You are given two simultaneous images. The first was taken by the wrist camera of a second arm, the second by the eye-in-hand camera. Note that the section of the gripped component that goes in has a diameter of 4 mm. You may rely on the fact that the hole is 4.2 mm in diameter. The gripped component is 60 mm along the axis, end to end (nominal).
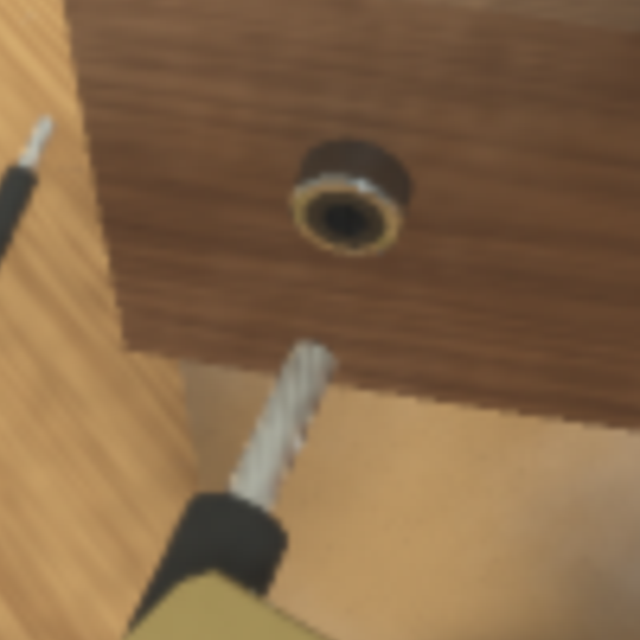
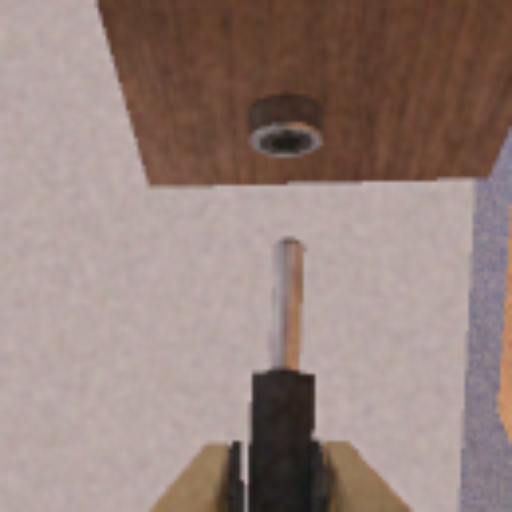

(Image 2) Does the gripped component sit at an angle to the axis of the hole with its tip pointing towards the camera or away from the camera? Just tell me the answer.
towards
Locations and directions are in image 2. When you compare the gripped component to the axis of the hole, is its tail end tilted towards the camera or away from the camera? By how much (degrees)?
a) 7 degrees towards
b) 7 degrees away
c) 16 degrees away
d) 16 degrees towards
b
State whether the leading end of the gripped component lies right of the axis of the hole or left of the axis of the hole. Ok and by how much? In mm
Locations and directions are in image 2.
right, 0.1 mm
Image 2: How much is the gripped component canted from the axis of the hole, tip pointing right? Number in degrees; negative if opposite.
4
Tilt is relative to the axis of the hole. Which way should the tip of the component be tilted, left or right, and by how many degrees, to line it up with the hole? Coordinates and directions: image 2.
Left, 4 degrees
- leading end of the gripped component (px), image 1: [316, 354]
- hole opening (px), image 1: [344, 219]
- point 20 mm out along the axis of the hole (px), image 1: [295, 403]
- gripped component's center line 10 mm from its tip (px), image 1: [273, 446]
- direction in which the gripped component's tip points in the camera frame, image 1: [0.27, -0.67, 0.69]
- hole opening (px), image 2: [286, 142]
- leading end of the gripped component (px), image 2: [289, 241]
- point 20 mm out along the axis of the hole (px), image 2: [290, 279]
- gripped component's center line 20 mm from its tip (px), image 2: [283, 390]
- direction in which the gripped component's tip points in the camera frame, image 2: [0.05, -0.98, 0.19]
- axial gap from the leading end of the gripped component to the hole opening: 14.8 mm
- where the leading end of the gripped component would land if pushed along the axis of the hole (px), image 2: [286, 140]
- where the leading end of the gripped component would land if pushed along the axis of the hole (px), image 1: [351, 221]
